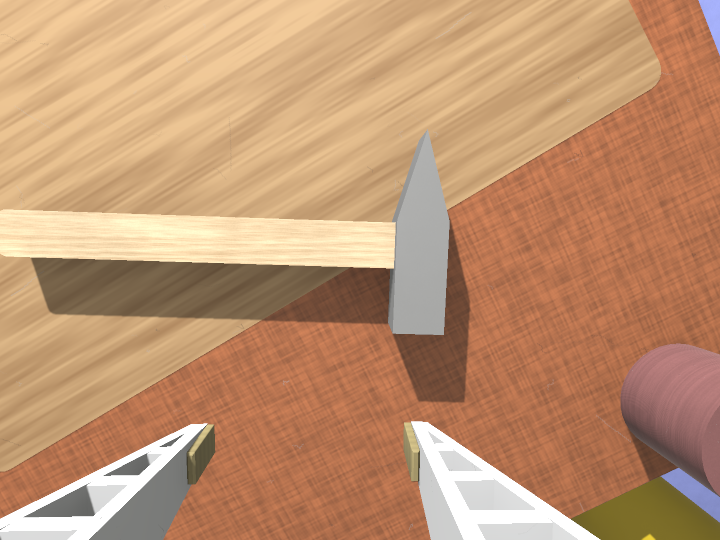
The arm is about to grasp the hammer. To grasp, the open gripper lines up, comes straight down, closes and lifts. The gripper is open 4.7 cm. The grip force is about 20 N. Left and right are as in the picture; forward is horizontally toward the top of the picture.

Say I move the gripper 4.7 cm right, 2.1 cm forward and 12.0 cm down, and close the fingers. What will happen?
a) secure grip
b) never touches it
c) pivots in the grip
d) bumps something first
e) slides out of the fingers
b

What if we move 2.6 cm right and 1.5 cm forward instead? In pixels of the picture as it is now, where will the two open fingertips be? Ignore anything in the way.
(317, 378) and (506, 377)

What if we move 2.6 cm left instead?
(110, 438) and (300, 436)
